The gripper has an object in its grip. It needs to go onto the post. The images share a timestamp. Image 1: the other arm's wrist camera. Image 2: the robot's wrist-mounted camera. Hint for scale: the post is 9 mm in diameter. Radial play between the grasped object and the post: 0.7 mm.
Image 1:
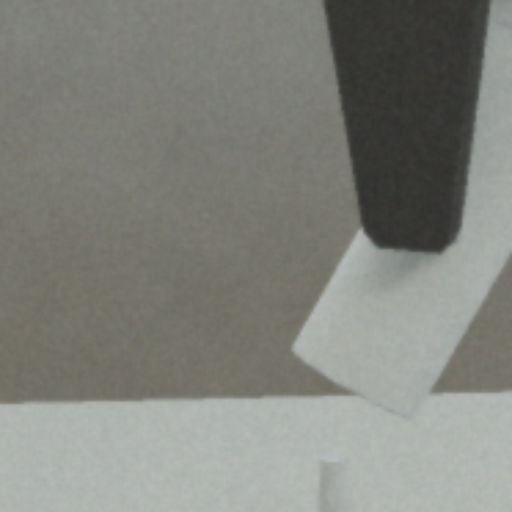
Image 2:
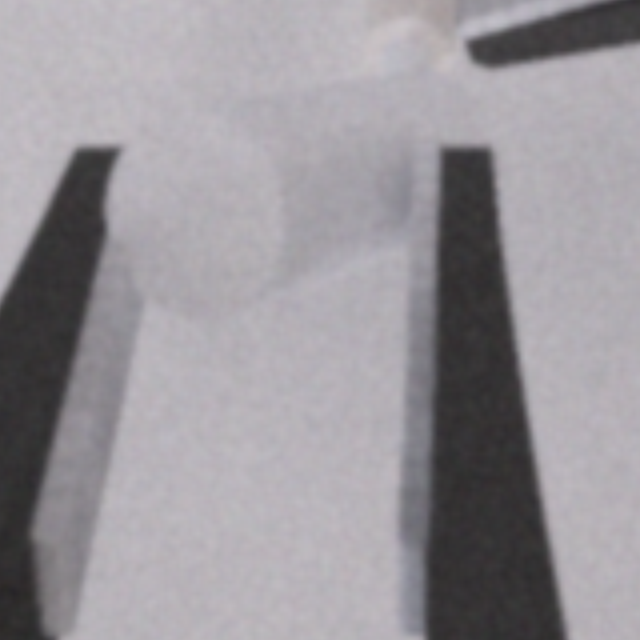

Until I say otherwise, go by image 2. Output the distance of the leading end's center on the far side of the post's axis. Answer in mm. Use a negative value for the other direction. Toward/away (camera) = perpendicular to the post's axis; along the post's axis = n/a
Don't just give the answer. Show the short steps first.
Image 2: leading end at [423, 153], post at [403, 126]
Image 1: leading end at [352, 384], post at [333, 456]
Let g be the gap along the axis, d the offset away from image 2's camera, and s the offset to the right in image 2
s ≈ 1.7 mm
In image 2 it looks 2.0 mm out along the axis: 0.54 g + 0.84 d - 0.01 s = 2.0
In image 1 it looks 6.7 mm out along the axis: 0.91 g + 0.18 d - 0.37 s = 6.7
Solving: g = 8.7 mm, d = -3.2 mm
So: -3.2

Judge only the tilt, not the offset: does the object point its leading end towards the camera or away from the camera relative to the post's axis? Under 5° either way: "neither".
Away

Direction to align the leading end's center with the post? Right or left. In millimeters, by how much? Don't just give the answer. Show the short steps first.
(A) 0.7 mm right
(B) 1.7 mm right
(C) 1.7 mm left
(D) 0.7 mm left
Leading end at [423, 153], post at [403, 126]
Gap along the axis ≈ 8.6 mm
Pushed straight on, it lands at [425, 95]
Its miss has a component of 20.6 px right
Scale that way ≈ 12.2 px/mm
Offset = 20.6 / 12.2 = 1.7 mm
So: C
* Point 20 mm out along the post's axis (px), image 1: [326, 259]
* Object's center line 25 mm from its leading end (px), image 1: [487, 151]
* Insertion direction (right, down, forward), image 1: [0.00, 0.91, 0.41]
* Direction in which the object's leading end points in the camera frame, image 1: [-0.51, 0.86, 0.09]
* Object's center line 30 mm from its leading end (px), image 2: [230, 205]
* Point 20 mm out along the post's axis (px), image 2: [395, 273]
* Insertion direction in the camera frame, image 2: [0.00, -0.40, 0.92]
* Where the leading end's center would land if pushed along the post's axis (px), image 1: [355, 467]

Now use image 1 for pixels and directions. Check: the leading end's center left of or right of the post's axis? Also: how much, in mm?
Right, 2.0 mm

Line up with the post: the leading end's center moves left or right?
Left
